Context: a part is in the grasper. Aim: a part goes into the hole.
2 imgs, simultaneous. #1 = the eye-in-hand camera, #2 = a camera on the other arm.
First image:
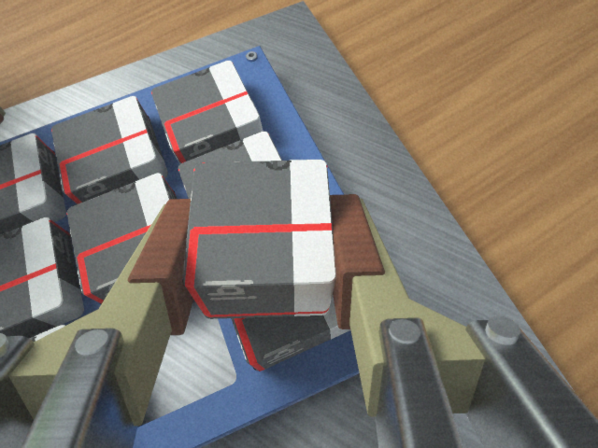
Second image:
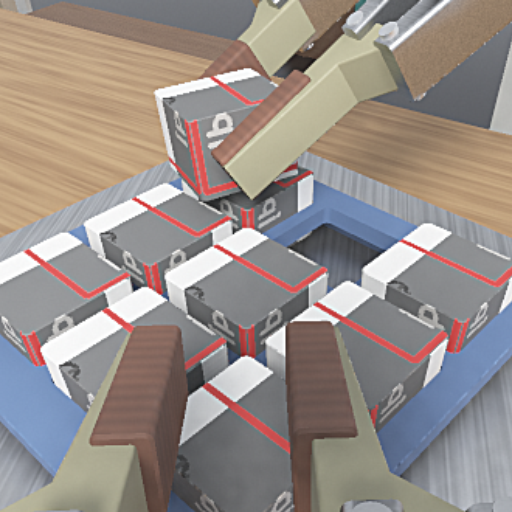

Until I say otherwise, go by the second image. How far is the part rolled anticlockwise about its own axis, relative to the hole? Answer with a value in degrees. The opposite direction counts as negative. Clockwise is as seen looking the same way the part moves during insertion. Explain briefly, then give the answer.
Across its leading end, its midline runs from (184, 182) to (277, 156)
Matched to the hole, that would run from (194, 189) to (267, 151)
So it's rolled about 21° clockwise
=> -21

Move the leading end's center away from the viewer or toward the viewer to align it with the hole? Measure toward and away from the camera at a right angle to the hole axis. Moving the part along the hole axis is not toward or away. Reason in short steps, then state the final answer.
The second image: leading end at (232, 169), hole at (333, 245)
The first image: leading end at (266, 259), hole at (167, 350)
Let g be the gap along the axis, d the offset away from the second image's camera, and s the offset to the right in the second image
s ≈ -31.3 mm
In the second image it looks 21.8 mm out along the axis: 0.82 g + 0.57 d + 0.06 s = 21.8
In the first image it looks -12.0 mm out along the axis: 0.4 g - 0.92 d + 0.01 s = -12.0
Solving: g = 15.4 mm, d = 19.4 mm
=> toward

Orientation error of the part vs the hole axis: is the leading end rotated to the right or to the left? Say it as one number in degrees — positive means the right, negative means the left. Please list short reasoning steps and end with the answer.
Leading end at (232, 169)
20 mm back along its center line: (222, 103)
If it were straight, that would be at (227, 104)
The difference has a component of 5.4 px to the left
At about 3.45 px/mm, that's 5.4 / 3.45 = 1.6 mm
Its tail end leans asin(1.6 / 20) = 5° that way, so its leading end points to the right
=> 5

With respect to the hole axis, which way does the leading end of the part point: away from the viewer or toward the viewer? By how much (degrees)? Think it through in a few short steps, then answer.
If it were straight, the part would be seen about 62° from end-on
It's seen about 66° from end-on
Its tail end leans 66 - 62 = 4° away from the viewer, so its leading end points toward the viewer
=> 4° toward

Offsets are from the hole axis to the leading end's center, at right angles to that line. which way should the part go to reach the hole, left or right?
right

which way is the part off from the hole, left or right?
left
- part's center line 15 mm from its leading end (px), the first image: (262, 234)
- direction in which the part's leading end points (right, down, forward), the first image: [0.00, 0.48, 0.88]
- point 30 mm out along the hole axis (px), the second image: (339, 153)
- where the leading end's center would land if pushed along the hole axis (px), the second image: (235, 212)
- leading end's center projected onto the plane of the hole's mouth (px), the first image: (274, 278)

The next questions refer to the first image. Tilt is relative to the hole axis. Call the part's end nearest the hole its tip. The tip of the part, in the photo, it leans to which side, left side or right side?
left

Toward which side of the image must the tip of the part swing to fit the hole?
Right
